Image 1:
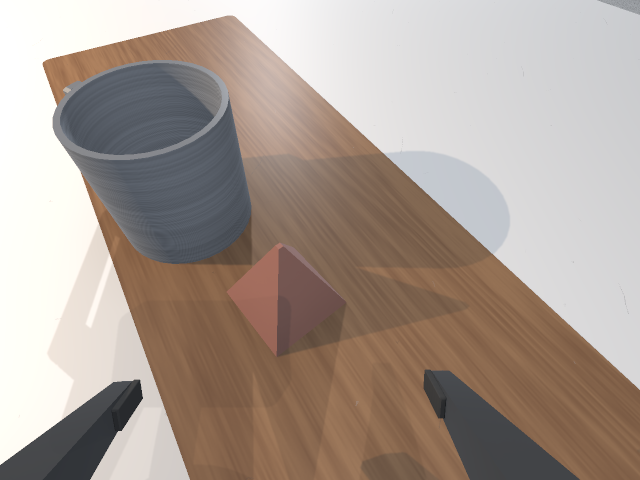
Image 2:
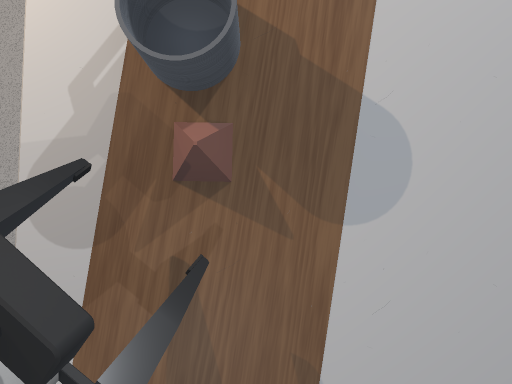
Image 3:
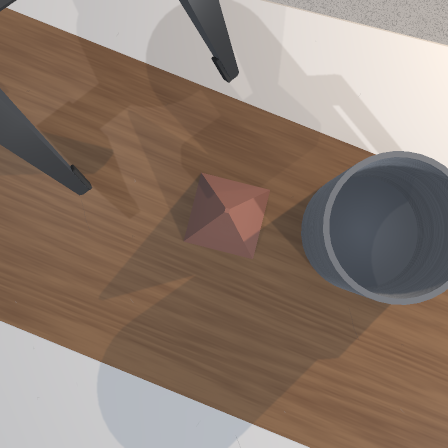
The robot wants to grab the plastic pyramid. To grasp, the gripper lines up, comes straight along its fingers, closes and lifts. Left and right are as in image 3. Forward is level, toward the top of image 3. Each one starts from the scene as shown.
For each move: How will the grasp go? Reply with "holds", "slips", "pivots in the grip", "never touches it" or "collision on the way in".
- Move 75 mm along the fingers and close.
slips
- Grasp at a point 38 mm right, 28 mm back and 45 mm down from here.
slips
